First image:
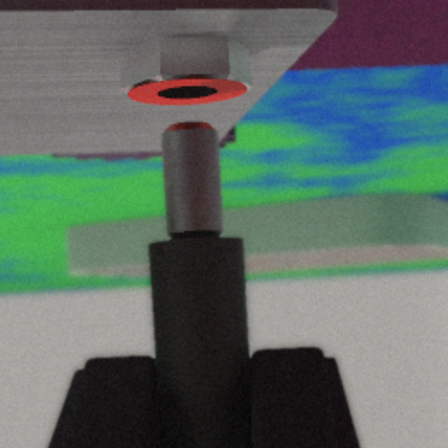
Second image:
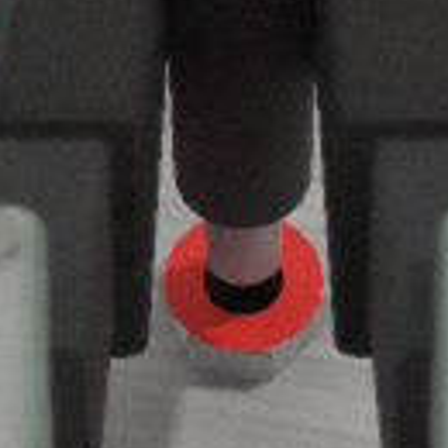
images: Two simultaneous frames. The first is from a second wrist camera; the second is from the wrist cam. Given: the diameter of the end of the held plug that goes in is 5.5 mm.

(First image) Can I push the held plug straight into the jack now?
Yes. It's lined up and straight, so push it straight in.
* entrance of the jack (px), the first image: (187, 92)
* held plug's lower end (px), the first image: (188, 125)
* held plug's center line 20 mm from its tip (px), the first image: (201, 335)
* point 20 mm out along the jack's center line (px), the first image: (198, 303)
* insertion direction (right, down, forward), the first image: [-0.05, -1.00, -0.08]
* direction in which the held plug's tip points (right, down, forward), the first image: [-0.06, -1.00, -0.08]
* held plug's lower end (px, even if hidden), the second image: (243, 257)
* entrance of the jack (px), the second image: (243, 279)
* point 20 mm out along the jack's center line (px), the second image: (243, 118)
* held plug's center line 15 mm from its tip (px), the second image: (242, 135)
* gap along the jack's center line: 3 mm
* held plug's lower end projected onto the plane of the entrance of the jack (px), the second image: (243, 280)
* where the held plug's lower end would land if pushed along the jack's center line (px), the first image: (187, 92)
